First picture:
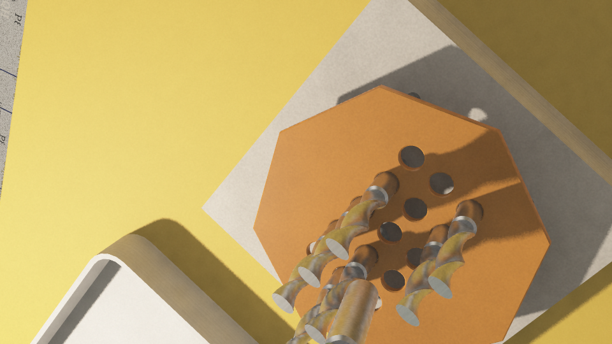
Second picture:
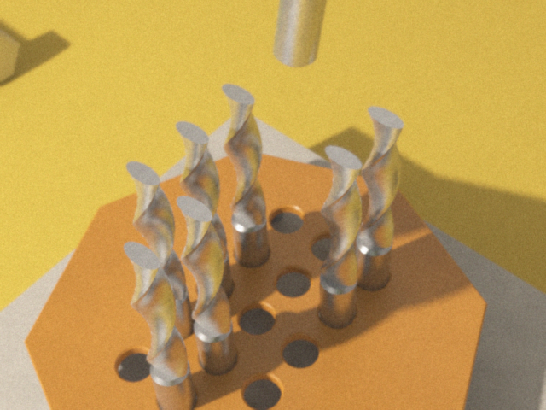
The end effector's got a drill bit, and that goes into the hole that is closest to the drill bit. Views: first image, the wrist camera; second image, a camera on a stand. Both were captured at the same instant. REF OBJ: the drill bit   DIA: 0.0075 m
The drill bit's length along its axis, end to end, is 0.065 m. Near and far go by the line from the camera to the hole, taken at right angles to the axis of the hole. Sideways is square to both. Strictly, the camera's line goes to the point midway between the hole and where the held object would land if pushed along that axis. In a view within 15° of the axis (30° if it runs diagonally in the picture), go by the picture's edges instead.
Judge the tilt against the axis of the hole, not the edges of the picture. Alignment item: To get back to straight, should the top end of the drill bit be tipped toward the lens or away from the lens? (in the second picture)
The top end should be tipped 6° toward the lens.
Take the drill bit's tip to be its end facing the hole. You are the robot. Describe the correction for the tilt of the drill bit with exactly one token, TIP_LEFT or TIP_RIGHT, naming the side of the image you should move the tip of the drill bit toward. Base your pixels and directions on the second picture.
TIP_RIGHT
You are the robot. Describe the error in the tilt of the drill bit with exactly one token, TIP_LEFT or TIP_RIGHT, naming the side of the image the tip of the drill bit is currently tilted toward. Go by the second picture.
TIP_LEFT
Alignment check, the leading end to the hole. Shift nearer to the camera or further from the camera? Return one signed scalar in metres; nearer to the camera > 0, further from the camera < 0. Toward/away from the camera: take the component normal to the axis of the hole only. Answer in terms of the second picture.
0.0037
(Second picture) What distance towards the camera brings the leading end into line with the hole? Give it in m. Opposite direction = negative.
0.0037
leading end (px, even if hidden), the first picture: (362, 293)
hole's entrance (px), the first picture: (414, 209)
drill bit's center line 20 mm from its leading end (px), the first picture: (348, 332)
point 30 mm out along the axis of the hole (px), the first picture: (391, 250)
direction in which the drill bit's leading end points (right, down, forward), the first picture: [0.22, -0.23, 0.95]
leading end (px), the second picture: (294, 56)
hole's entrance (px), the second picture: (293, 281)
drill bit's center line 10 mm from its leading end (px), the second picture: (302, 5)
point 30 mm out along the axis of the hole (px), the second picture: (291, 193)
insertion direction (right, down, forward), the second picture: [0.03, 0.62, 0.79]
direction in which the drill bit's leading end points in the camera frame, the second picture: [-0.11, 0.69, 0.72]
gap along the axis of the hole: 0.0615 m
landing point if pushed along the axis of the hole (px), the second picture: (298, 266)
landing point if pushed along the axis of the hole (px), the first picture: (418, 199)
